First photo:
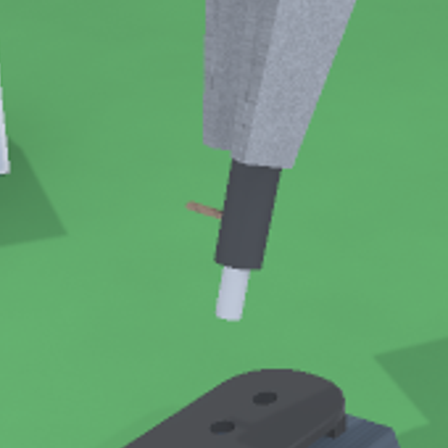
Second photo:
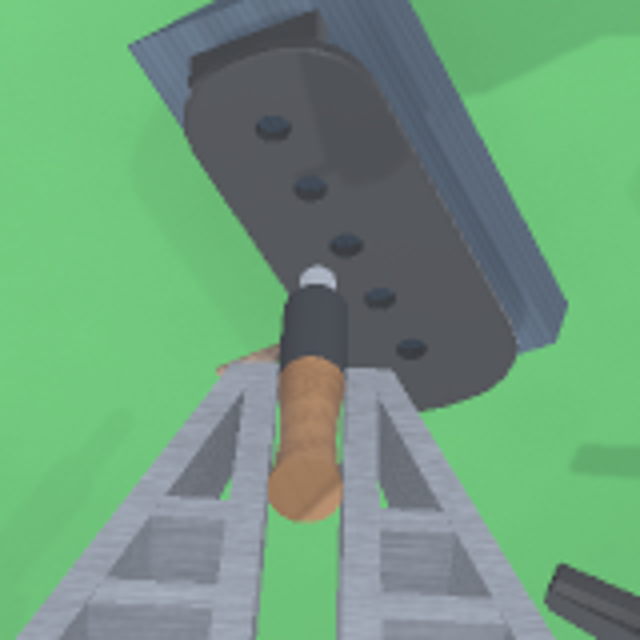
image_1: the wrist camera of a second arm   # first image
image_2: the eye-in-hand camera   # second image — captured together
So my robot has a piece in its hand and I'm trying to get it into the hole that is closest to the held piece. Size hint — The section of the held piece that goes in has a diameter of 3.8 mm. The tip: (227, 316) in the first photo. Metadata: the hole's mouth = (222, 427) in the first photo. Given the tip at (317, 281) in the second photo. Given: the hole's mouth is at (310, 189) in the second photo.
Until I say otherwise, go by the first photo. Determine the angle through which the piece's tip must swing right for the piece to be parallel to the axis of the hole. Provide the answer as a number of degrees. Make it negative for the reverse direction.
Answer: 17
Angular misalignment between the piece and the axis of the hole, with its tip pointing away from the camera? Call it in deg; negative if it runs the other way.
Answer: -9
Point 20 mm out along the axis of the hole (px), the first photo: (208, 307)
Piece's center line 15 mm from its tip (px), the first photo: (248, 209)
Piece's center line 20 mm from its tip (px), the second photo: (312, 370)
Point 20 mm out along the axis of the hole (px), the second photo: (313, 311)
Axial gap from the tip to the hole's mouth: 18.0 mm
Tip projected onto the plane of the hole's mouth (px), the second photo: (315, 172)
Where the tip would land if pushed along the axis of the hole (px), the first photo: (239, 423)
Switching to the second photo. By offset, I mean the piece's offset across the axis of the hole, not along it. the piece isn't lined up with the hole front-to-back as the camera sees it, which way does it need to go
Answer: back, away from the camera
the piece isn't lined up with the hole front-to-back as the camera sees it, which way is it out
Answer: forward, toward the camera
